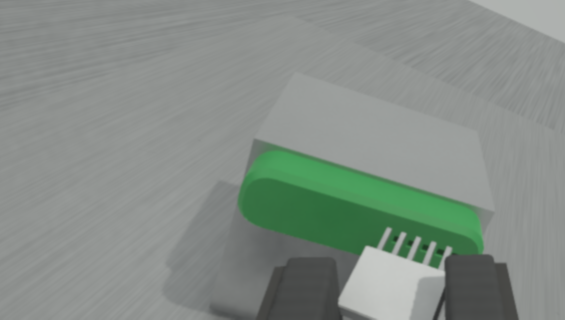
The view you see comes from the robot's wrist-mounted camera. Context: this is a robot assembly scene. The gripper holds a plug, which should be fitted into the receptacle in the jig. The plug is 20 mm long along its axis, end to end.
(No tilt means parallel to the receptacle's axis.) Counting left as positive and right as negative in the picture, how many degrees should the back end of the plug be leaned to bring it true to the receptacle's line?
-22°
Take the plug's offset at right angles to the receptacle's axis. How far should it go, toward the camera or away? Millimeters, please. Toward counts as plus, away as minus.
-6.4 mm
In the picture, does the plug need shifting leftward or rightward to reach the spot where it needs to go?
It needs shifting rightward.
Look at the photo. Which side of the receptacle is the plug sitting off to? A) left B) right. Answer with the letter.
A
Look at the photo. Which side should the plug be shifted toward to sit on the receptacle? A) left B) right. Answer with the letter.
B
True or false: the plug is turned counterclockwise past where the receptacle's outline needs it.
True
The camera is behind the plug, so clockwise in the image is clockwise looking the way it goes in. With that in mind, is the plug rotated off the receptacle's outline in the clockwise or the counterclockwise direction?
It's rotated off in the counterclockwise direction.
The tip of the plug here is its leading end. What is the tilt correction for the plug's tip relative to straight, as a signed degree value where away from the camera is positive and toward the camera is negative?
+19°
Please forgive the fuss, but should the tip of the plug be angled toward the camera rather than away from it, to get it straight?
No
